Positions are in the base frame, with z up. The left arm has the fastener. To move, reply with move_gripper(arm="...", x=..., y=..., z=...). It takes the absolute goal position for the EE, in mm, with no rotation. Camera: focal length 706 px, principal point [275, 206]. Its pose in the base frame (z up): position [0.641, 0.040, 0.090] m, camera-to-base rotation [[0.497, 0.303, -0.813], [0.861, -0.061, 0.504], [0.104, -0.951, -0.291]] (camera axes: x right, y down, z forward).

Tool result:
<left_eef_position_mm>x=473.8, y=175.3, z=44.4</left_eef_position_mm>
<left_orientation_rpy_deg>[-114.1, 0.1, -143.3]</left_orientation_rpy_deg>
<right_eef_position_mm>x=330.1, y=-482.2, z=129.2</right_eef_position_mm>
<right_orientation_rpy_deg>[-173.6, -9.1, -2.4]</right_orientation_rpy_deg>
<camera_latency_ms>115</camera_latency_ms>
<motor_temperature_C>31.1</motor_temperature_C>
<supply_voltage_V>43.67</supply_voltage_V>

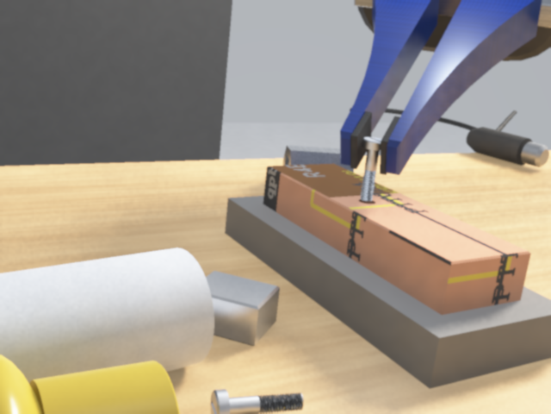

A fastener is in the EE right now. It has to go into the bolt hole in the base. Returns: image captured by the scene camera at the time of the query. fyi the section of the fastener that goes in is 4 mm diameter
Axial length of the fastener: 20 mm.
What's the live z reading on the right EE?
129.2

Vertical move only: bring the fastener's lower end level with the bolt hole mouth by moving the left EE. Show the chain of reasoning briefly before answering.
Now at x=473.8, y=175.3, z=44.4
Move by x=0.0, y=0.0, z=-0.2
x: 473.8 + 0.0 = 473.8
y: 175.3 + 0.0 = 175.3
z: 44.4 - 0.2 = 44.2
So: move_gripper(arm="left", x=473.8, y=175.3, z=44.2)

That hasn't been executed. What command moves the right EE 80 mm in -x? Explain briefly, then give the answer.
Now at x=330.1, y=-482.2, z=129.2
Move by x=-80.0, y=0.0, z=0.0
x: 330.1 - 80.0 = 250.1
y: -482.2 + 0.0 = -482.2
z: 129.2 + 0.0 = 129.2
So: move_gripper(arm="right", x=250.1, y=-482.2, z=129.2)
